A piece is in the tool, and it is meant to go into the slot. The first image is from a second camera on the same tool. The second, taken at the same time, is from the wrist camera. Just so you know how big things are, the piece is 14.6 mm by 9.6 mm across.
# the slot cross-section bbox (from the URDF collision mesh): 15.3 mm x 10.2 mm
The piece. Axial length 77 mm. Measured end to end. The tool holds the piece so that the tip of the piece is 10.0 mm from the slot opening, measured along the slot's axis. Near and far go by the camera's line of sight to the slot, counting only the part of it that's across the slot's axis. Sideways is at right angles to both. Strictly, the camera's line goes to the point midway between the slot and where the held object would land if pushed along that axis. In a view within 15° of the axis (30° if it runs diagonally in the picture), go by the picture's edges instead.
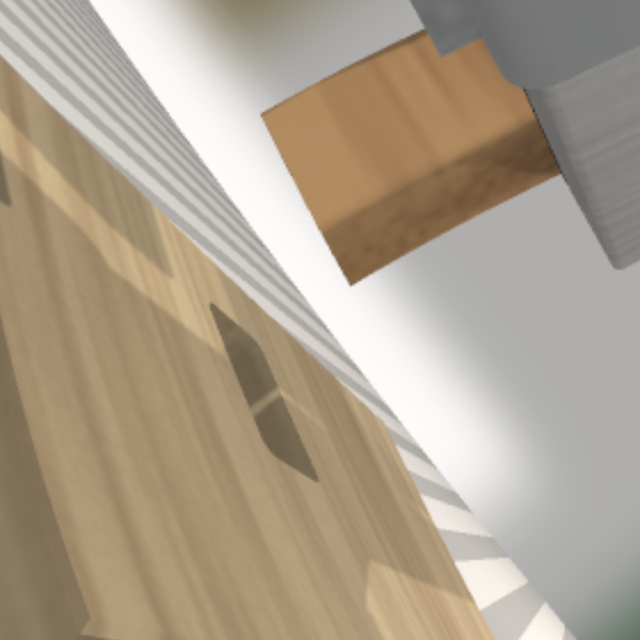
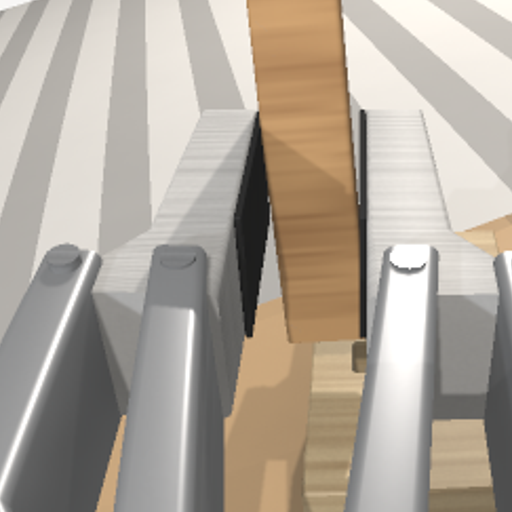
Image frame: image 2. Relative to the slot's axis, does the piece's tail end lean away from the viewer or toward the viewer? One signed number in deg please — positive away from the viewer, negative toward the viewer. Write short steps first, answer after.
Tip at (328, 327)
50 mm back along its center line: (301, 63)
If it were straight, that would be at (312, 71)
The difference has a component of 9.9 px away from the viewer
At about 2.06 px/mm, that's 9.9 / 2.06 = 4.8 mm
Its tail end leans asin(4.8 / 50) = 6° that way, so its tip points toward the viewer
Answer: +6

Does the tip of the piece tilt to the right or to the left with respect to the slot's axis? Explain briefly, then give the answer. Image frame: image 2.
Tip at (328, 327)
50 mm back along its center line: (301, 63)
If it were straight, that would be at (312, 71)
The difference has a component of 11.9 px to the left
At about 6.18 px/mm, that's 11.9 / 6.18 = 1.9 mm
Its tail end leans asin(1.9 / 50) = 2° that way, so its tip points to the right
Answer: right

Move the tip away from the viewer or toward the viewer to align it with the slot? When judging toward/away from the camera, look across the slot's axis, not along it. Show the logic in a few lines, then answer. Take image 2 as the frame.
Image 2: tip at (328, 327), slot at (391, 355)
Image 1: tip at (303, 199), slot at (263, 392)
Let g be the gap along the axis, d the offset away from image 2's camera, and s the offset to the right in image 2
s ≈ -11.6 mm
In image 2 it looks 5.4 mm out along the axis: 0.79 g + 0.62 d + 0.03 s = 5.4
In image 1 it looks 10.4 mm out along the axis: 0.97 g + 0.2 d - 0.12 s = 10.4
Solving: g = 10.0 mm, d = -3.5 mm
Answer: away

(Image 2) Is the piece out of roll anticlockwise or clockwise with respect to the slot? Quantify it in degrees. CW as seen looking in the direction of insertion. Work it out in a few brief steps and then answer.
Across its tip, its midline runs from (289, 330) to (368, 325)
Matched to the slot, that would run from (289, 330) to (368, 325)
So it's rolled about 0°
Answer: 0 degrees

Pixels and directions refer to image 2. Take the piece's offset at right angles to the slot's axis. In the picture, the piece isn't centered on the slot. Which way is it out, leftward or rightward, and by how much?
Leftward, 11.6 mm

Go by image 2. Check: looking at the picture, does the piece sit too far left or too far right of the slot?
Too far left
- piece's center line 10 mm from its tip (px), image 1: (414, 138)
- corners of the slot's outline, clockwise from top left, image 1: (205, 296), (260, 344), (322, 486), (268, 452)
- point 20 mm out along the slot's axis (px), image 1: (480, 258)
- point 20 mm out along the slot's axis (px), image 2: (389, 269)
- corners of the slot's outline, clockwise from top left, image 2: (352, 341), (428, 338), (431, 370), (351, 373)
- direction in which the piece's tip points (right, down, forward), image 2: [0.08, 0.93, 0.36]
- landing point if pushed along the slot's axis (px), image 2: (331, 369)
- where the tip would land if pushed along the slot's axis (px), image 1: (199, 268)
